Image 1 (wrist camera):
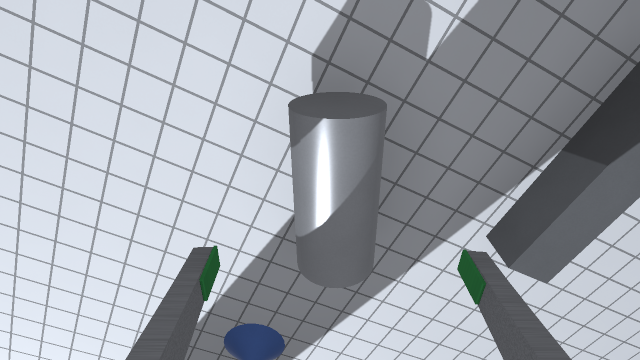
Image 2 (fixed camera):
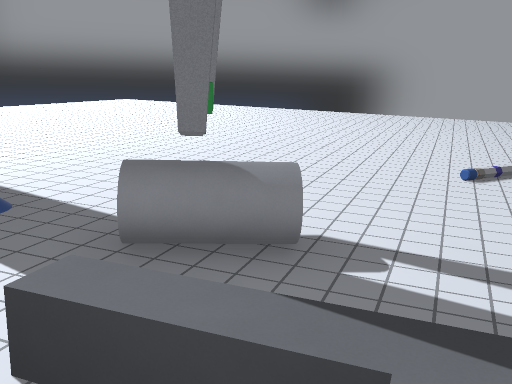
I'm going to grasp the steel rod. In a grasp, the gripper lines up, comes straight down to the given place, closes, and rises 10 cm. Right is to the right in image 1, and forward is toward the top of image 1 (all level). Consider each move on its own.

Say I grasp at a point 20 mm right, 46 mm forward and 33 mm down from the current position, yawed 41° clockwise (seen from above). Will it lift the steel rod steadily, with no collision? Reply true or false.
false

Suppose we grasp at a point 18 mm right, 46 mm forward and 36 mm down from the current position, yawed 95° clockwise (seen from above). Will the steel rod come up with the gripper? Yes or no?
No

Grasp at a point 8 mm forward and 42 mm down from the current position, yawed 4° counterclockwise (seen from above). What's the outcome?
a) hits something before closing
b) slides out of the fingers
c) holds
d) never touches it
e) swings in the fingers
c

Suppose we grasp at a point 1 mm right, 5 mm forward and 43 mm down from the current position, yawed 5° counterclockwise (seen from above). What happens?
It's held firmly, and lifts cleanly.

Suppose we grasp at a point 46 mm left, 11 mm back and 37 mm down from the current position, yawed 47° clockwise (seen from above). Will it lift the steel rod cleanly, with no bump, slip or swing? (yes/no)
no

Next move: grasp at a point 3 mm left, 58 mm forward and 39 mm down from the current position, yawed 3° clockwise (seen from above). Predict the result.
The fingers miss it, and close on air.
